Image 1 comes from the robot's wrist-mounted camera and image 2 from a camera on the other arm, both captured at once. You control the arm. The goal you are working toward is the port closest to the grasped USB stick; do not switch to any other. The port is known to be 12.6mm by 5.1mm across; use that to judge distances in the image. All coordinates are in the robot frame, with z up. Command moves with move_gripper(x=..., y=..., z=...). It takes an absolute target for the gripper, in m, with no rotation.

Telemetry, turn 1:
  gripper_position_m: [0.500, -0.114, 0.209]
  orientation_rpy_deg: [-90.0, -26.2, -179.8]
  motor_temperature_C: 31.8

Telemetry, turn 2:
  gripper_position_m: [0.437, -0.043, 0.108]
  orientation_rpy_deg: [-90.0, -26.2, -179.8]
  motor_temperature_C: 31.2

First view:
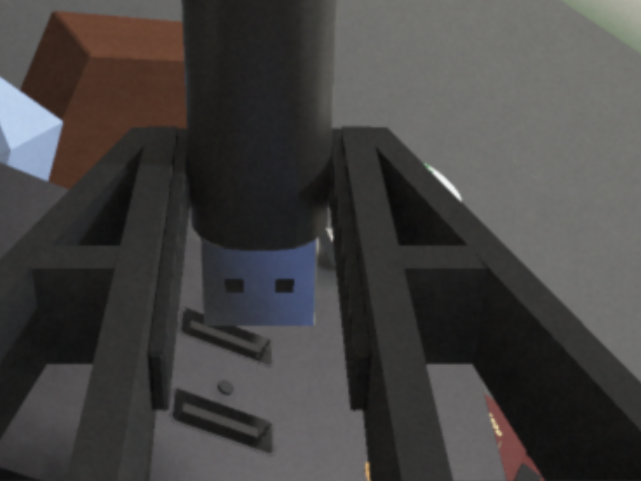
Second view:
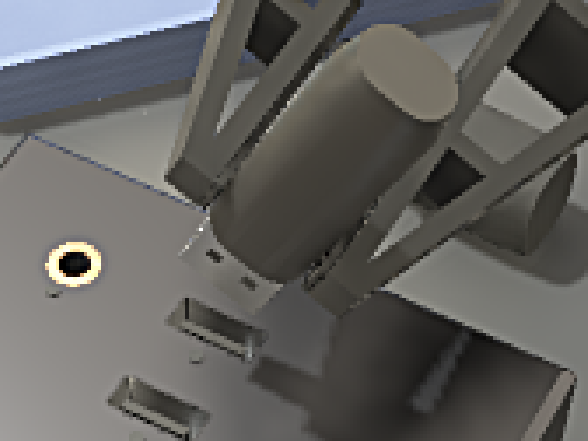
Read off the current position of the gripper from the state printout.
[0.437, -0.043, 0.108]
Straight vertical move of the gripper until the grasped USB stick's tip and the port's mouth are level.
move_gripper(x=0.437, y=-0.043, z=0.093)
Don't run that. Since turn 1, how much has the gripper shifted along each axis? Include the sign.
[-0.063, 0.071, -0.101]
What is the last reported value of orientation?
[-90.0, -26.2, -179.8]
